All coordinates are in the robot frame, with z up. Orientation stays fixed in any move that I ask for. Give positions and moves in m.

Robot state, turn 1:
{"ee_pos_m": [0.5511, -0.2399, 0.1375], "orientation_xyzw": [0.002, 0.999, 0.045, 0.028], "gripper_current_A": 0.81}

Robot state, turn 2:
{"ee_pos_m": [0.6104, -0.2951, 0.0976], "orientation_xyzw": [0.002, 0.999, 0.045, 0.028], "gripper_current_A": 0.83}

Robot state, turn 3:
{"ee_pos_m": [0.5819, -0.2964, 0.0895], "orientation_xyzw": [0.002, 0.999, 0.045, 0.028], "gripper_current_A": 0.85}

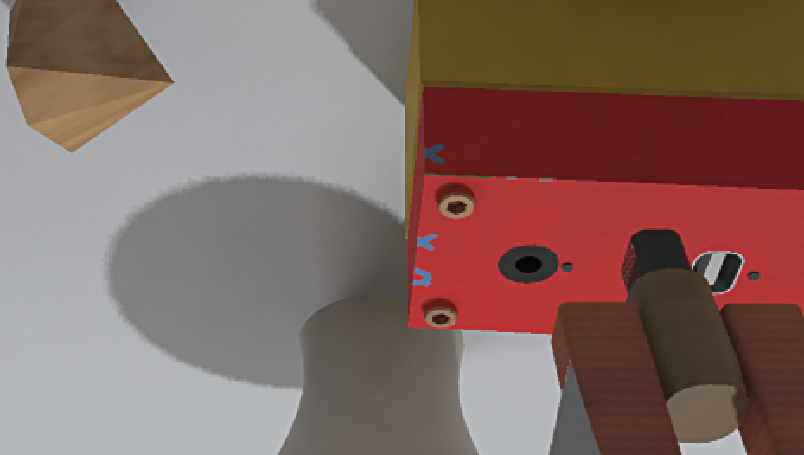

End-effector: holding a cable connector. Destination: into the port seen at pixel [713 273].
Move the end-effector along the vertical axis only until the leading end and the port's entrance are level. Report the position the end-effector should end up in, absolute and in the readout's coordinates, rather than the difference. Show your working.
Now at [0.5819, -0.2964, 0.0895]
Move by [0.0000, 0.0000, -0.0158]
x: 0.5819 + 0.0000 = 0.5819
y: -0.2964 + 0.0000 = -0.2964
z: 0.0895 - 0.0158 = 0.0737
Answer: [0.5819, -0.2964, 0.0737]
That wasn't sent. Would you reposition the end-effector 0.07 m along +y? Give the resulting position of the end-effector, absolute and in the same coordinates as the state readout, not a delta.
[0.5819, -0.2264, 0.0895]
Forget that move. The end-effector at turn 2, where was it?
[0.6104, -0.2951, 0.0976]
